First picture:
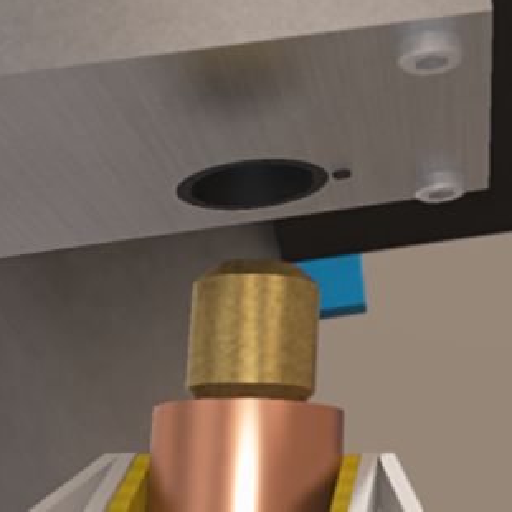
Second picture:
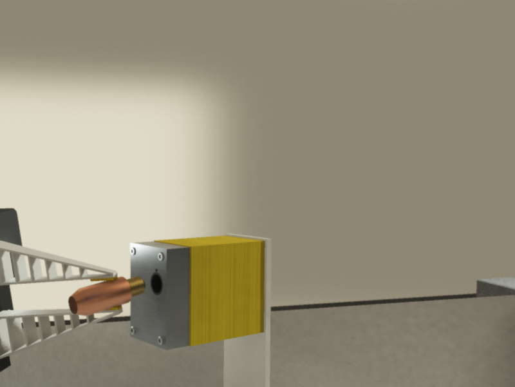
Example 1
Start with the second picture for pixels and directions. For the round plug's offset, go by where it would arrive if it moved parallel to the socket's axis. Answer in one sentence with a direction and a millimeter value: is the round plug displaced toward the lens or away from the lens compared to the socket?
It is displaced 3 mm away from the lens.
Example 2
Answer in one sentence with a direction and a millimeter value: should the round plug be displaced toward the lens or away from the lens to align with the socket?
It should be displaced 3 mm toward the lens.
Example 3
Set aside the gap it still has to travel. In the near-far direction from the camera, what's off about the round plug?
It's too far from the camera.
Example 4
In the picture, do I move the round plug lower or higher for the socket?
Move it lower in the picture.
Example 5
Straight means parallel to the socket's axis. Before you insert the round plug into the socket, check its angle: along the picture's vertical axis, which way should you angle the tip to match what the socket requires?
Down
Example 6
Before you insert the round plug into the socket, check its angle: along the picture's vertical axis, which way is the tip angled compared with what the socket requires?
Up
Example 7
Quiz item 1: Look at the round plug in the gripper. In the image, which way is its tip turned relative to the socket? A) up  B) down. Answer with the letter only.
A
